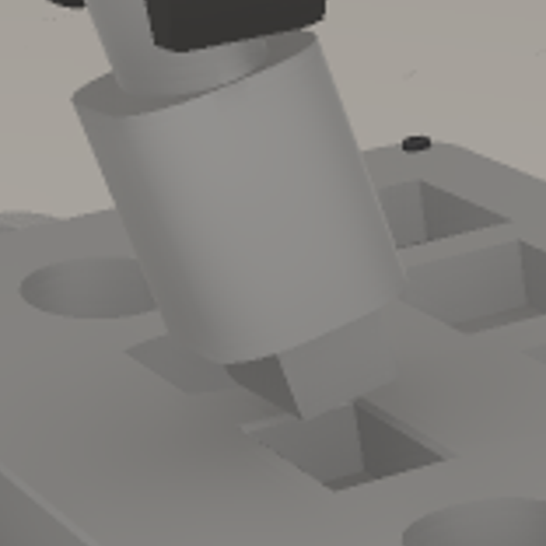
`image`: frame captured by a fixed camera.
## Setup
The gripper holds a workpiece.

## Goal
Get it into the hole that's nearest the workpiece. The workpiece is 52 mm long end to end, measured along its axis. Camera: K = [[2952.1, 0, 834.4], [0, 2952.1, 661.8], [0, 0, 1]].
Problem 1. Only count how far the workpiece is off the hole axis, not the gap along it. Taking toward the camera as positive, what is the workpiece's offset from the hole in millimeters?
-8.7 mm
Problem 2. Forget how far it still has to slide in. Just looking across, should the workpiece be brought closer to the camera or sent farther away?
closer
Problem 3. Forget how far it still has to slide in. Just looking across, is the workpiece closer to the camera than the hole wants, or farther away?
farther away
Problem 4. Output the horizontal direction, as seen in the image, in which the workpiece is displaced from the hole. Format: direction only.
left
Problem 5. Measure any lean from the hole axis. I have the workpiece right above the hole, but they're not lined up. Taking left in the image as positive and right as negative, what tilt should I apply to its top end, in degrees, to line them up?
-11.7°
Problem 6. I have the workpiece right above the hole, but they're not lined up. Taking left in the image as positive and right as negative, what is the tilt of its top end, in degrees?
11.7°
